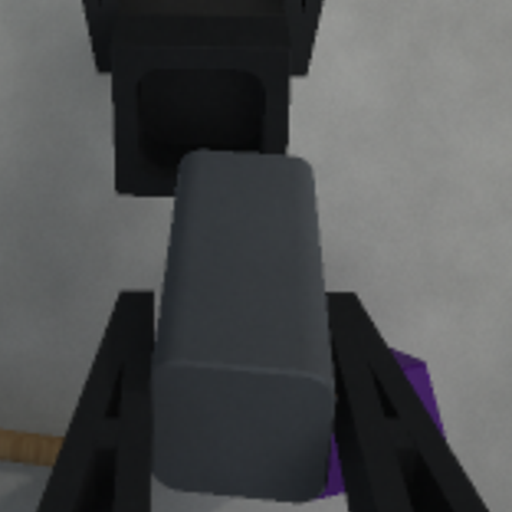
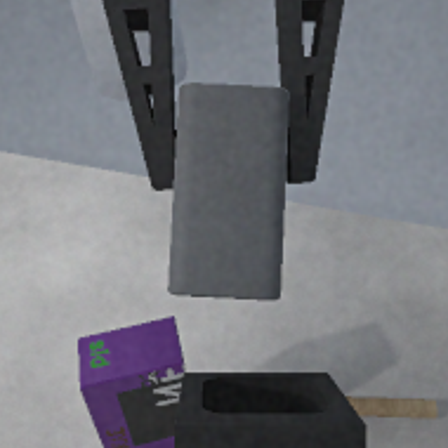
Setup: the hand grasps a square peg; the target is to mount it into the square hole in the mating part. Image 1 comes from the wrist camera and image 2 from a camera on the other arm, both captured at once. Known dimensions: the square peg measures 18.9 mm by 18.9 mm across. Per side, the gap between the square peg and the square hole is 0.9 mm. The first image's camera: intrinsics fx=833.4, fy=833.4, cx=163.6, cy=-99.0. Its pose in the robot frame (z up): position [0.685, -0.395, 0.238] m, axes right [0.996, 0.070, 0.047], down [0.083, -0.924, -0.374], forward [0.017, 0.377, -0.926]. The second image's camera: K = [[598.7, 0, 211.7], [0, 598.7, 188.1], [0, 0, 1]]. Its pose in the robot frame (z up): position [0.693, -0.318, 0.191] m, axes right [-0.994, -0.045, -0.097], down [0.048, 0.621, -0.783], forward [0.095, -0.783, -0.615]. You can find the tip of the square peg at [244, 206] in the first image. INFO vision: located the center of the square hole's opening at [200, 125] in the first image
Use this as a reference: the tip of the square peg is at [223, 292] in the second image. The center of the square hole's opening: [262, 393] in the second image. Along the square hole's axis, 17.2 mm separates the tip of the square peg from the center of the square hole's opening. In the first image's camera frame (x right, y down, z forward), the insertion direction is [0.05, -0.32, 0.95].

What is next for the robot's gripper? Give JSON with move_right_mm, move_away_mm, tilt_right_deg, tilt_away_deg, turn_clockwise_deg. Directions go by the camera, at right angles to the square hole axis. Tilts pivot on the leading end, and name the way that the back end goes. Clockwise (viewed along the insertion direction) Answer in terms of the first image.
{"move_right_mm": -6.5, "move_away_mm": -2.0, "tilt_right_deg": 3, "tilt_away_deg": -1, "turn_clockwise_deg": -1}
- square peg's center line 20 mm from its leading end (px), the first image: [242, 318]
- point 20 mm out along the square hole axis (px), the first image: [198, 207]
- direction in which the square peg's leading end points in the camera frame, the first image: [0.10, -0.34, 0.93]
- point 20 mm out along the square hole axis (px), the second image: [261, 277]
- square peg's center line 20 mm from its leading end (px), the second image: [229, 180]
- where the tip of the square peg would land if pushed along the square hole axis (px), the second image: [224, 390]
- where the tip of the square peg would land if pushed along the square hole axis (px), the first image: [240, 136]
